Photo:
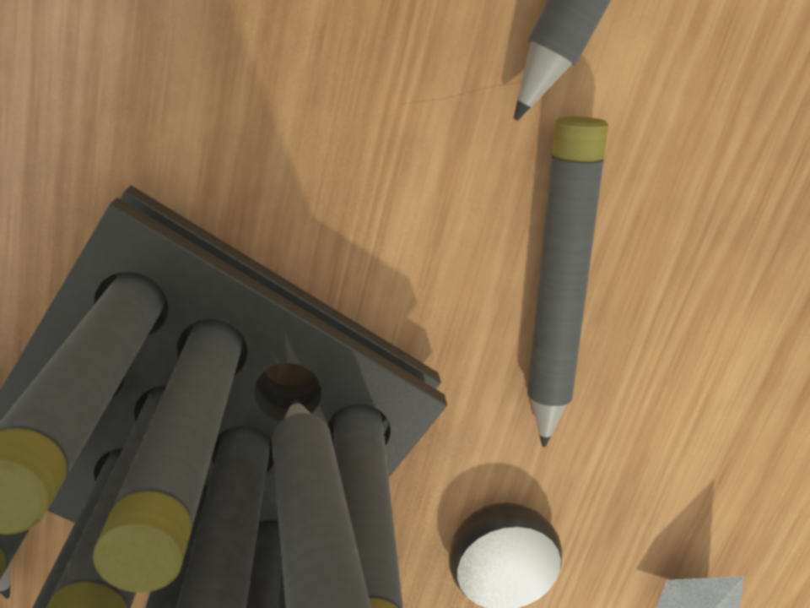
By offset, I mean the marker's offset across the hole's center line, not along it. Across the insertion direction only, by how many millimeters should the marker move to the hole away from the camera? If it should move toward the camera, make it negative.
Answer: +1 mm

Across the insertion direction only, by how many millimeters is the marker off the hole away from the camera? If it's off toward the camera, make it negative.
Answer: -1 mm

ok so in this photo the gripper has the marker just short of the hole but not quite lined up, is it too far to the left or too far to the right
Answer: too far to the right

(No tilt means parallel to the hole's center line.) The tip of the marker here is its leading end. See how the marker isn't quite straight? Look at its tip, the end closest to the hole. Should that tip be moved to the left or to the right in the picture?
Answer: Right

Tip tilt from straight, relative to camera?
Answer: 3° away from the camera.

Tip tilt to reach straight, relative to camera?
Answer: 3° toward the camera.

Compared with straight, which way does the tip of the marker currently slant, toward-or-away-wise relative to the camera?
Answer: Away from the camera
